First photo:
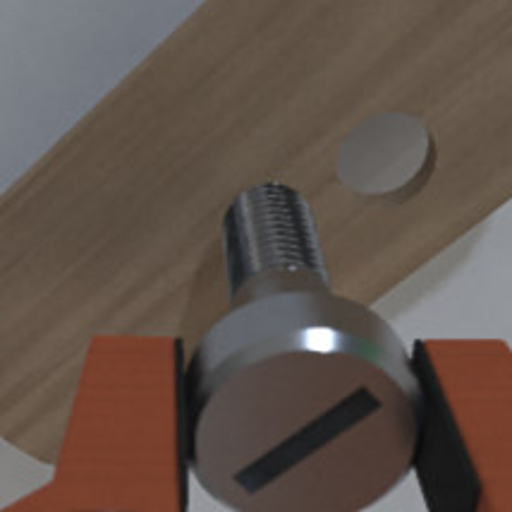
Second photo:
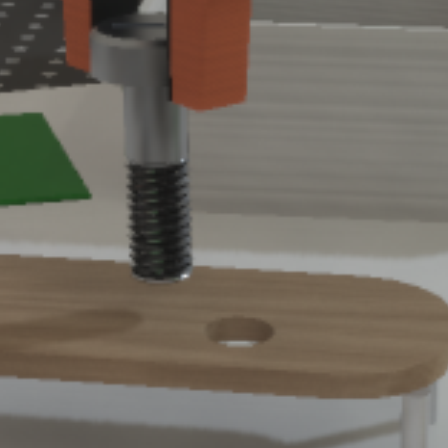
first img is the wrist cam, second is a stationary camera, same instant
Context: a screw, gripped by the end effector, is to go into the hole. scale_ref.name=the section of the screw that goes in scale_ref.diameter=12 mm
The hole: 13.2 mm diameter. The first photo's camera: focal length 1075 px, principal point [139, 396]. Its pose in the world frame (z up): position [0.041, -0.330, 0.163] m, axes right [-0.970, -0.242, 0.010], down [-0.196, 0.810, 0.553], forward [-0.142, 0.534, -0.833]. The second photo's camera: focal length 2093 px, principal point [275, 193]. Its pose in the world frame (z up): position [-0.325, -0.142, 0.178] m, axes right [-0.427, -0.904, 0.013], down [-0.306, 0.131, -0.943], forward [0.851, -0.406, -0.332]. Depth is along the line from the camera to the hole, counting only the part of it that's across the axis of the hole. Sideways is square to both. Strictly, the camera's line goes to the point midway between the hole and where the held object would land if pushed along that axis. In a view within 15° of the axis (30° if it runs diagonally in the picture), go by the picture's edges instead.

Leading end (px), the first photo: [267, 223]
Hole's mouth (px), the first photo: [386, 161]
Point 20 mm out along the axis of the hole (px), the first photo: [420, 225]
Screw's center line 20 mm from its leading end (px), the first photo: [280, 299]
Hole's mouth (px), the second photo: [238, 331]
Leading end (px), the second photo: [161, 274]
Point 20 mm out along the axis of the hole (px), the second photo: [239, 227]
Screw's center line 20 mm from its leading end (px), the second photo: [158, 170]
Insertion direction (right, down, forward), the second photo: [-0.01, 0.94, 0.33]
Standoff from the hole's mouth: 7 mm
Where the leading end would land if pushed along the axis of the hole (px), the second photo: [162, 310]
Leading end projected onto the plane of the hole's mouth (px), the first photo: [261, 200]
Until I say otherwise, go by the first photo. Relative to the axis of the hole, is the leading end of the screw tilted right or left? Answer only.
Right
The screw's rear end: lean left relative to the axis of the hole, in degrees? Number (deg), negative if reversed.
2
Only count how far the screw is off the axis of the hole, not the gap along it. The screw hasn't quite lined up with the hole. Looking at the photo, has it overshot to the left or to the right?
It has overshot to the left.
